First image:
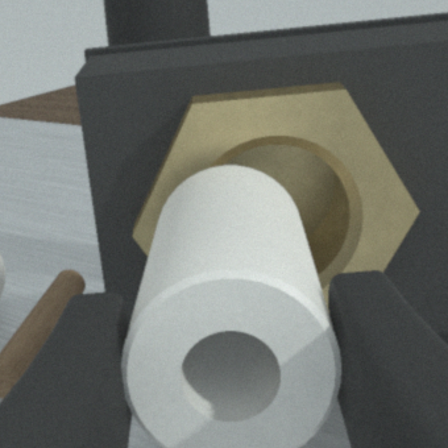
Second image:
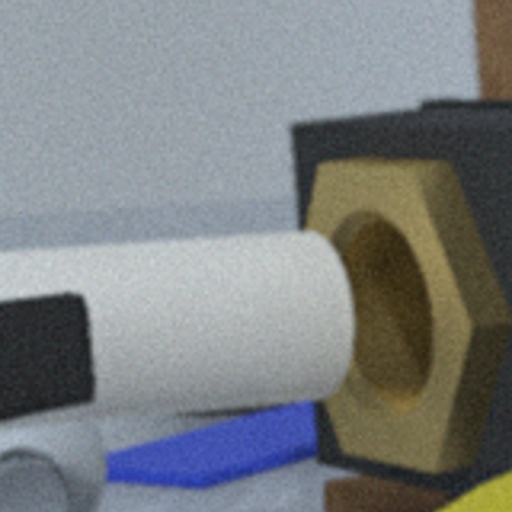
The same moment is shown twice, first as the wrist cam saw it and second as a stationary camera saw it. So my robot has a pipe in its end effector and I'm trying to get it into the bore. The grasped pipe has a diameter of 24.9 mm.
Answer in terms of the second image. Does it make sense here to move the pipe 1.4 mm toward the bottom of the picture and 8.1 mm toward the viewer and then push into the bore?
No. Swing the pipe's back end 4° toward the bottom of the picture, pivoting on its leading end. Then make that move, and slide it straight in.
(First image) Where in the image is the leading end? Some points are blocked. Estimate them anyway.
[229, 238]
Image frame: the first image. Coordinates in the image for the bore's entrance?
[274, 224]
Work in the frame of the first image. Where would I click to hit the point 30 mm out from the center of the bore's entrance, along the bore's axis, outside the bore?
[290, 288]
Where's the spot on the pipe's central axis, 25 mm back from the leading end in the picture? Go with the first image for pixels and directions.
[229, 286]
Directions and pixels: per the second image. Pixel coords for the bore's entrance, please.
[375, 314]
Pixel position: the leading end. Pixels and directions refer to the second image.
[311, 315]
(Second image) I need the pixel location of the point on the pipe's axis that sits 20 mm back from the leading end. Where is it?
[190, 325]
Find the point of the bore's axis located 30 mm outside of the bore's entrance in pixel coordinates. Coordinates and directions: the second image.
[195, 342]
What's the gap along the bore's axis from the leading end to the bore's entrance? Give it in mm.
6.1 mm
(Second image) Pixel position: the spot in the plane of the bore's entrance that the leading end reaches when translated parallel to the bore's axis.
[346, 309]
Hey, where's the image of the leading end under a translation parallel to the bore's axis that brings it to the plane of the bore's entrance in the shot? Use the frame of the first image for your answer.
[228, 227]
